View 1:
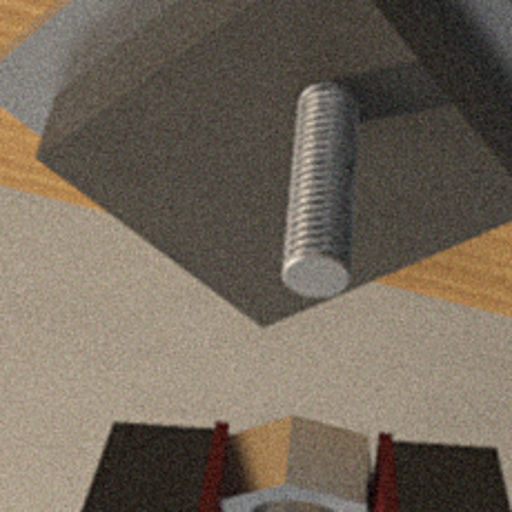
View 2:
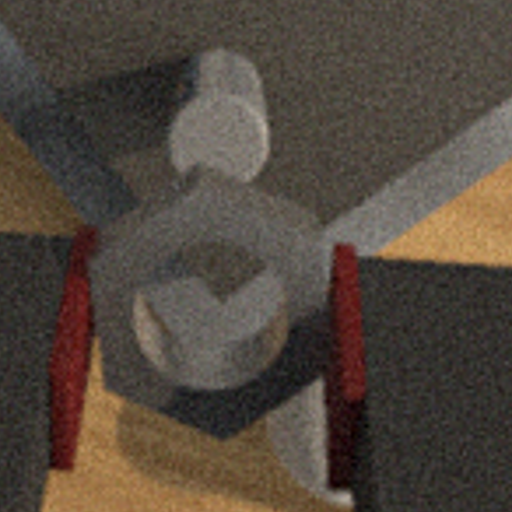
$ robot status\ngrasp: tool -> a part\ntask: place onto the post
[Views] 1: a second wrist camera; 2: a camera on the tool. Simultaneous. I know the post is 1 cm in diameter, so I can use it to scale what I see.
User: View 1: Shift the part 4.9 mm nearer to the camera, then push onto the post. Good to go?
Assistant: No. That move goes the wrong way. Move the part 4.9 mm further from the camera. Then push it straight on.
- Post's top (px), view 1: [316, 277]
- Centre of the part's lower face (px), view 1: [302, 452]
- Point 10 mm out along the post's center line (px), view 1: [312, 336]
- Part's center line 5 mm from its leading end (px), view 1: [299, 491]
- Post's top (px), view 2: [217, 143]
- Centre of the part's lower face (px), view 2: [211, 281]
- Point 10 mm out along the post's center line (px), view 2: [216, 164]
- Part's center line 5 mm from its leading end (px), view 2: [211, 301]
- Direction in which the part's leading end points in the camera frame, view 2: [0.04, -0.20, 0.98]
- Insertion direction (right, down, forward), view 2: [0.05, -0.19, 0.98]
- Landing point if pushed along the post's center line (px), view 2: [215, 193]
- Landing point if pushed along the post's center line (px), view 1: [317, 255]
